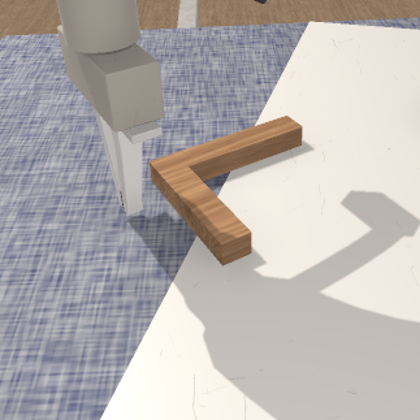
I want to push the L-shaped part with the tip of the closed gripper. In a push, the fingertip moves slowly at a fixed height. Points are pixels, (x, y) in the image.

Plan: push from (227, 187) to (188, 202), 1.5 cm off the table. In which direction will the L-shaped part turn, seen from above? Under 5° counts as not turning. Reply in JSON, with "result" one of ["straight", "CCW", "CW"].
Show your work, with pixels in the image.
In the image, it goes mostly left.
The center of mass is at (219, 175). Projected to the push's height, it's at (219, 170).
The push's line passes below the center of mass.
Pushing left, below the center of mass, turns it clockwise.
Answer: {"result": "CW"}
